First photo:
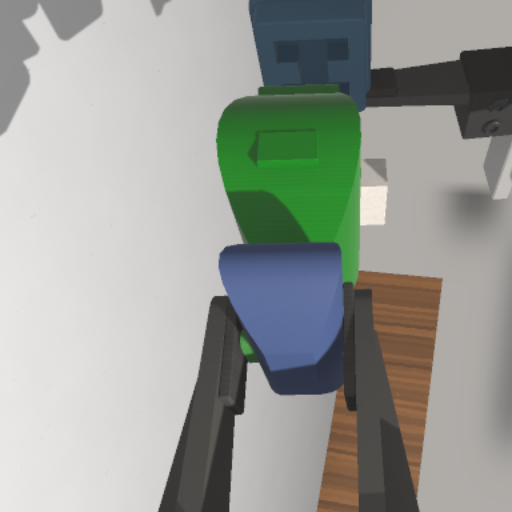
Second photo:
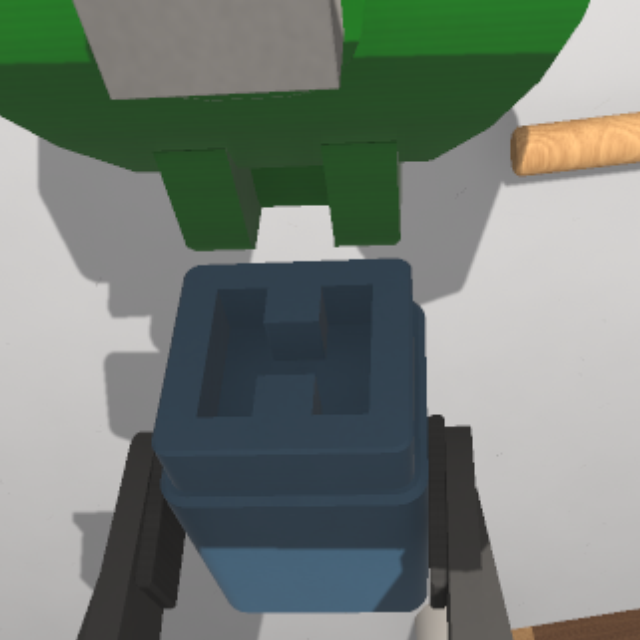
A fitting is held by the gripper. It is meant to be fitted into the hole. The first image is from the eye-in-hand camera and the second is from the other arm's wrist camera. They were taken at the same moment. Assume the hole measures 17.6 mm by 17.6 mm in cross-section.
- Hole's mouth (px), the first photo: (313, 72)
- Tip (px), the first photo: (302, 115)
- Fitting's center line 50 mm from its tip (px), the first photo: (297, 312)
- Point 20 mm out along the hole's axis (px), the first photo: (312, 131)
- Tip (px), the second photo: (302, 180)
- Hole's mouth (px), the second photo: (288, 347)
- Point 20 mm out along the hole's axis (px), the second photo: (251, 192)
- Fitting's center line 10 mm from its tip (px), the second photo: (282, 67)
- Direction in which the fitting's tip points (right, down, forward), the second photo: [0.08, 0.50, 0.86]
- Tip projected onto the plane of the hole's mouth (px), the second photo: (327, 332)
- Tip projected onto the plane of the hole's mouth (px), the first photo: (304, 58)

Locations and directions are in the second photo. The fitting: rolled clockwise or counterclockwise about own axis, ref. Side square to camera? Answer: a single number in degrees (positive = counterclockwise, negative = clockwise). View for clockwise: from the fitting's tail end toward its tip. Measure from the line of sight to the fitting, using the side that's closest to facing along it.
-11

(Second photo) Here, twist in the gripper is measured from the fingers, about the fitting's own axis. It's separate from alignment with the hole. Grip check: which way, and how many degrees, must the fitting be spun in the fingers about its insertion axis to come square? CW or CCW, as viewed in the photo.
CCW 3°

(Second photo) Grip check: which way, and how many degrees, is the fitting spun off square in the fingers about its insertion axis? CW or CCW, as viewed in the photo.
CW 3°

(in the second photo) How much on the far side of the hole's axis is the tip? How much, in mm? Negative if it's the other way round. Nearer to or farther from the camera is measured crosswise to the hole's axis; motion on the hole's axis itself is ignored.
1

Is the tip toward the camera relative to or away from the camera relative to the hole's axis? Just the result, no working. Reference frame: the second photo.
Away

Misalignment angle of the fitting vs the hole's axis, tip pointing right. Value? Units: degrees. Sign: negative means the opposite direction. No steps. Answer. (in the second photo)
0

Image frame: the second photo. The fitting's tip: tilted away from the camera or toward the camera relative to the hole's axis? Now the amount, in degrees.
0 deg

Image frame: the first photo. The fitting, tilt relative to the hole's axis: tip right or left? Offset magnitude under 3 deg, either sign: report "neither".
neither
